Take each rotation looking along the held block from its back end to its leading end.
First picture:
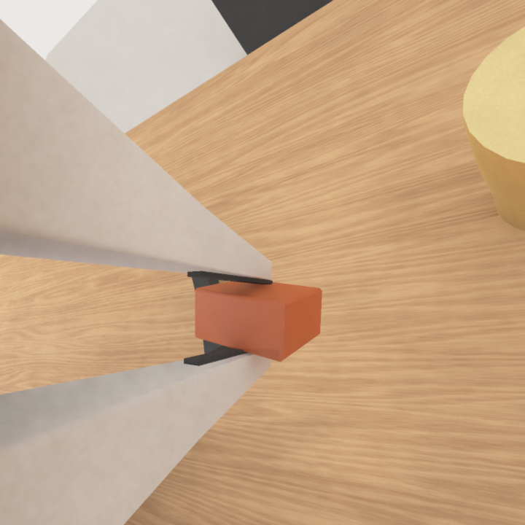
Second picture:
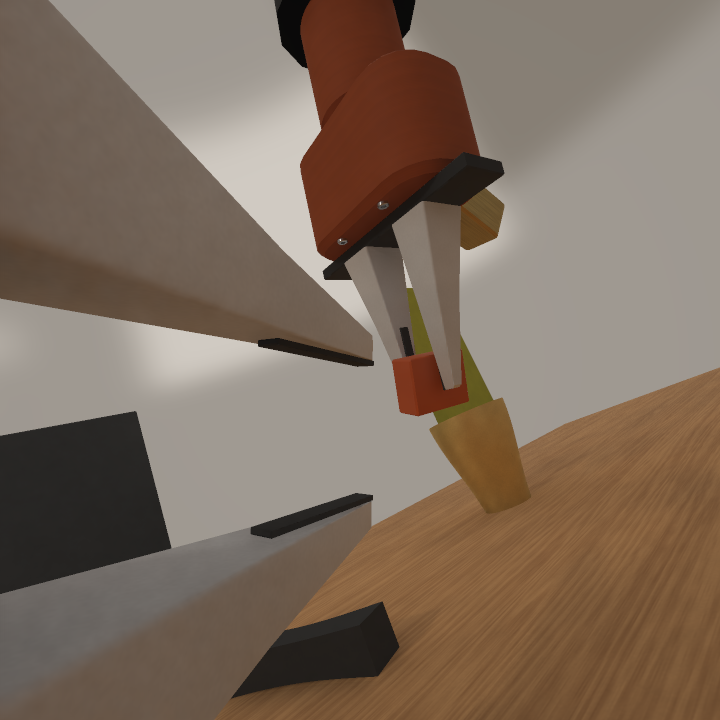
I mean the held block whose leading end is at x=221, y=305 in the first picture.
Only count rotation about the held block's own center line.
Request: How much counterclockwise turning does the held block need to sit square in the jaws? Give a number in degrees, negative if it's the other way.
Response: -11
